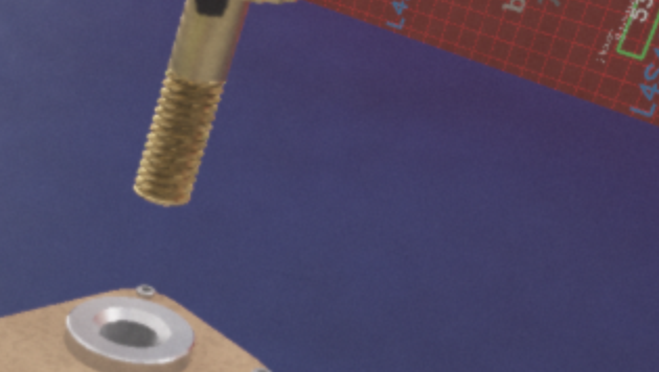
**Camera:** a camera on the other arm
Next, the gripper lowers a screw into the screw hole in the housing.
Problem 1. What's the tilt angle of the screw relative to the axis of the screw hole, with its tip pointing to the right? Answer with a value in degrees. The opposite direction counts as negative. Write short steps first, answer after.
Tip at (160, 195)
30 mm back along its center line: (201, 55)
If it were straight, that would be at (189, 55)
The difference has a component of 12.7 px to the right
At about 5.26 px/mm, that's 12.7 / 5.26 = 2.4 mm
Its back end leans asin(2.4 / 30) = 5° that way, so its tip points to the left
So: -5
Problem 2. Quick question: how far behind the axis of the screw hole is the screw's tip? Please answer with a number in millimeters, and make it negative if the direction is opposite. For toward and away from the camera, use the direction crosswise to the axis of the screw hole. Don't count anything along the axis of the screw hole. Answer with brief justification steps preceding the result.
Tip at (160, 195), screw hole at (131, 327)
Gap along the axis ≈ 29.6 mm
Pushed straight in, it lands at (136, 316)
Its miss has a component of 11.1 px away from the viewer
Scale that way ≈ 2.24 px/mm
Offset = 11.1 / 2.24 = 5.0 mm
So: 5.0
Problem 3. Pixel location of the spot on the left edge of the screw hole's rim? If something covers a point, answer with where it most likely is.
(101, 321)
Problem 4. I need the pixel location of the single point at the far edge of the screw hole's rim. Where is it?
(133, 313)
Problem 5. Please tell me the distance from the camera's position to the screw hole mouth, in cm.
27.8 cm
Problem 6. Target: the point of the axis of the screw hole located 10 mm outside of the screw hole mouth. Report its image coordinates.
(139, 287)
